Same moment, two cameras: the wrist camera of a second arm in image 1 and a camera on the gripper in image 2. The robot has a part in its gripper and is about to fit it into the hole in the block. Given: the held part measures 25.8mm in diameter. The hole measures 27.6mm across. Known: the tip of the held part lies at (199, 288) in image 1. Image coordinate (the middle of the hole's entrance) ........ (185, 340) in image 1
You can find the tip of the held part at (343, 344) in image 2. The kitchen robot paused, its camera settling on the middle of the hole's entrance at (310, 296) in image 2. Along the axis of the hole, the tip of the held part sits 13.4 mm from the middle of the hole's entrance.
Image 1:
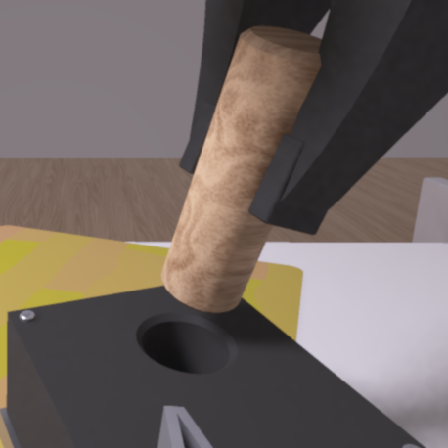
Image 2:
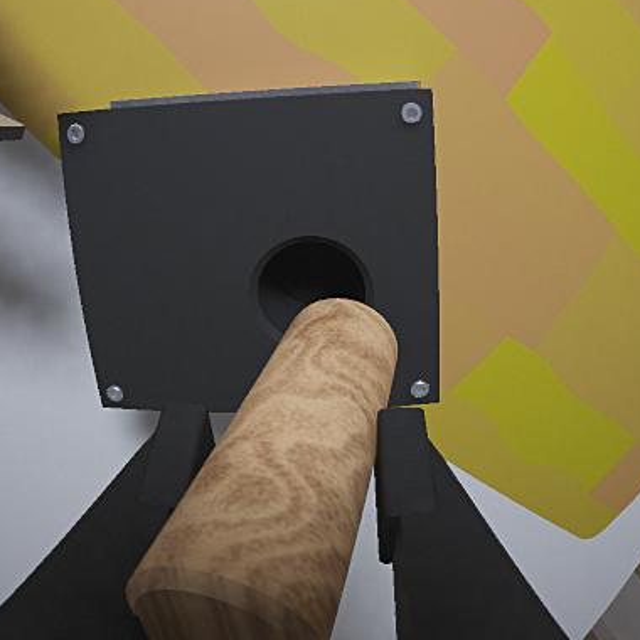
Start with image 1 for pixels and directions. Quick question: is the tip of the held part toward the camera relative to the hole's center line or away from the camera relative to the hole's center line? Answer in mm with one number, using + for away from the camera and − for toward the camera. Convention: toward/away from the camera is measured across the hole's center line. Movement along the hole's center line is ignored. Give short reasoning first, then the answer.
Image 1: tip at (199, 288), hole at (185, 340)
Image 2: tip at (343, 344), hole at (310, 296)
Let g be the gap along the axis, d the offset away from image 1's camera, and s the offset to the right in image 1
s ≈ 1.5 mm
In image 1 it looks 17.1 mm out along the axis: 0.82 g + 0.57 d = 17.1
In image 2 it looks 8.8 mm across the axis (right is positive): 0.89 d - 0.46 s = 8.8
Solving: g = 13.4 mm, d = 10.7 mm
Answer: 10.7

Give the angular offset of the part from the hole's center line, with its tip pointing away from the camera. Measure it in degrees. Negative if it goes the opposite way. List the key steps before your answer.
If it were straight, the part would be seen about 60° from end-on
It's seen about 54° from end-on
Its rear end leans 60 - 54 = 6° toward the camera, so its tip points away from the camera
Answer: 6

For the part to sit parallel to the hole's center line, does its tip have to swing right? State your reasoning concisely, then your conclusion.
Tip at (199, 288)
50 mm back along its center line: (251, 153)
If it were straight, that would be at (222, 140)
The difference has a component of 29.9 px right
At about 3.67 px/mm, that's 29.9 / 3.67 = 8.1 mm
Its rear end leans asin(8.1 / 50) = 9° that way, so its tip points left
Answer: Yes
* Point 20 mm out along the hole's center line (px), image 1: (194, 286)
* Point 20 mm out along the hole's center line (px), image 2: (307, 327)
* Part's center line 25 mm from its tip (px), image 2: (319, 403)
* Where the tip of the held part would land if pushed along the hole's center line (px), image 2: (342, 322)
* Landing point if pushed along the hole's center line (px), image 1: (193, 323)
